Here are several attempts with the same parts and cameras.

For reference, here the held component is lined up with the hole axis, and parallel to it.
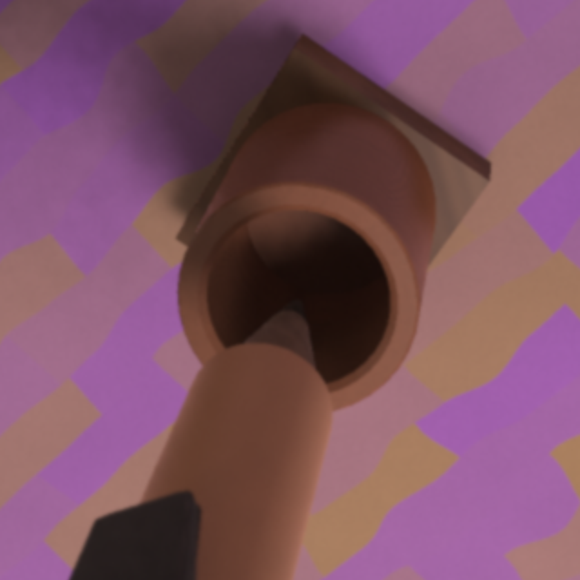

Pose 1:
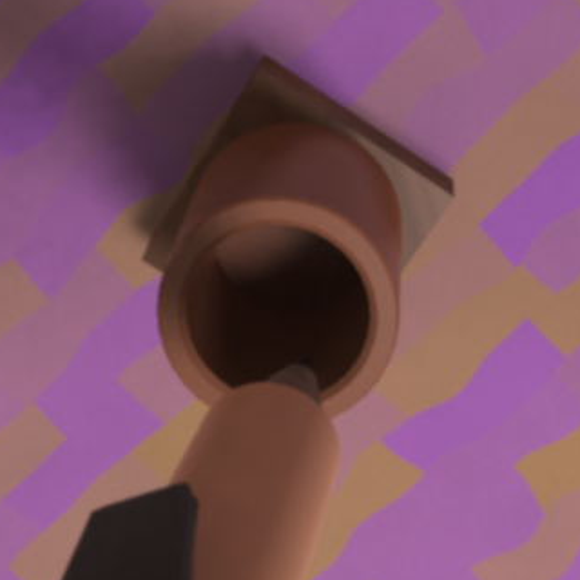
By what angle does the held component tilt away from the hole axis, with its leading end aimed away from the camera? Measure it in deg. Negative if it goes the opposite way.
3
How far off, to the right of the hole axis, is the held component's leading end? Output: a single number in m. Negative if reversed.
0.0047
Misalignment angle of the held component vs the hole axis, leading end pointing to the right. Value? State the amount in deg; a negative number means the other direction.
5
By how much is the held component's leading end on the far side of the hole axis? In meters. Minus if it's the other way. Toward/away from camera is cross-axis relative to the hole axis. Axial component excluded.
0.0050
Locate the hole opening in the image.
(277, 317)
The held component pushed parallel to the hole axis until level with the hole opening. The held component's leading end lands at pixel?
(306, 360)
